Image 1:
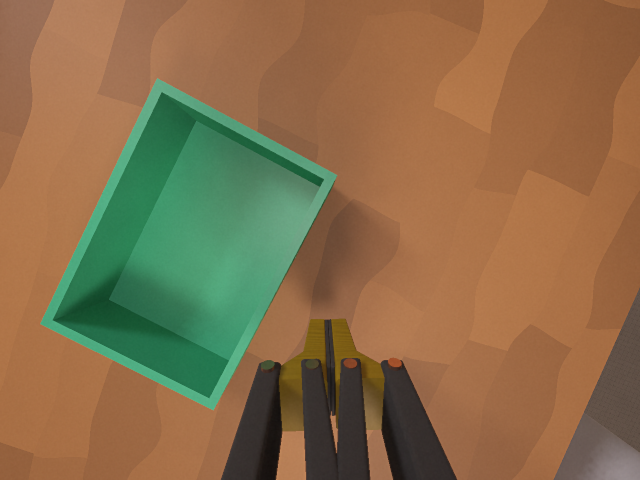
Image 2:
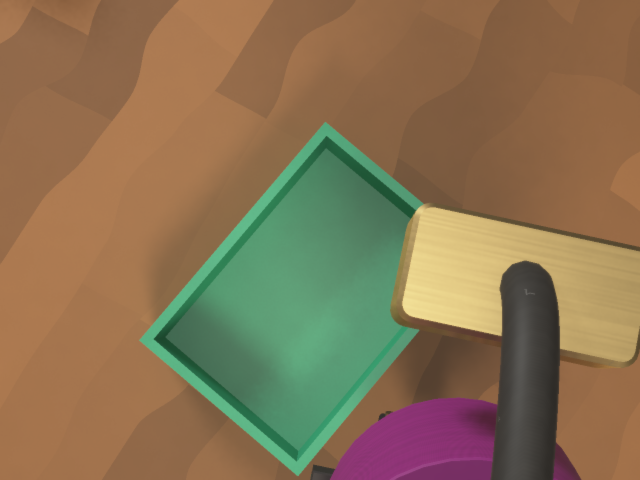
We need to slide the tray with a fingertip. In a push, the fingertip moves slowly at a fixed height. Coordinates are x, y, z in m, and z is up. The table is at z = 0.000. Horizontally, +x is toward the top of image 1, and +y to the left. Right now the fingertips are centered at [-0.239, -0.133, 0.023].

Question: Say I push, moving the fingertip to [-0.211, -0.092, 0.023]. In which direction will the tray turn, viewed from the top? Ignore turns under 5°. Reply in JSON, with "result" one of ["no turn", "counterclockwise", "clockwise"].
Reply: {"result": "no turn"}
